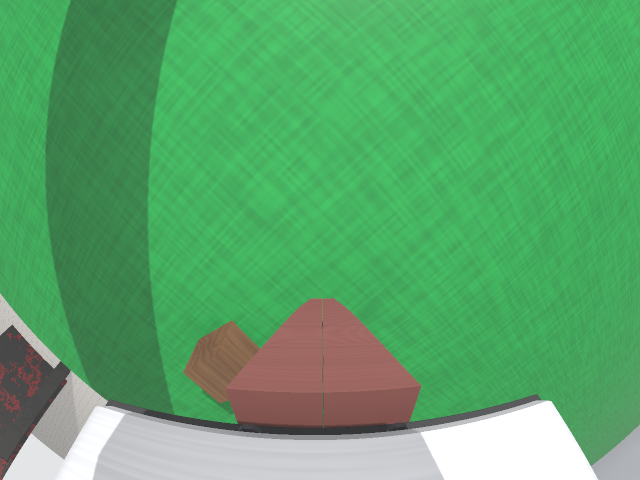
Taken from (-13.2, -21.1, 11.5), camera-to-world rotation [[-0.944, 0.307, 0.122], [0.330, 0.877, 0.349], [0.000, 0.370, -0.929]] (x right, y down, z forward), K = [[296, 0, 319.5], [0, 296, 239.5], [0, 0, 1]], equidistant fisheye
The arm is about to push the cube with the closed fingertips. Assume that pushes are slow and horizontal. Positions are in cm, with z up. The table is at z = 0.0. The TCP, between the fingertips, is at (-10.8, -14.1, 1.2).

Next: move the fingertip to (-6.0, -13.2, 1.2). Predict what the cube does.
It slides, and turns counterclockwise by about 15° (seen from above).

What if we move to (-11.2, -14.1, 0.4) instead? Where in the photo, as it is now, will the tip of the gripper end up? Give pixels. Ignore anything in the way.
(329, 299)

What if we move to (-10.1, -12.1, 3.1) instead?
(321, 377)

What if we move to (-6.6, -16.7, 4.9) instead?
(177, 344)

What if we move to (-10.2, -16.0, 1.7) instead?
(291, 286)

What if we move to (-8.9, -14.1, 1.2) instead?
(281, 323)
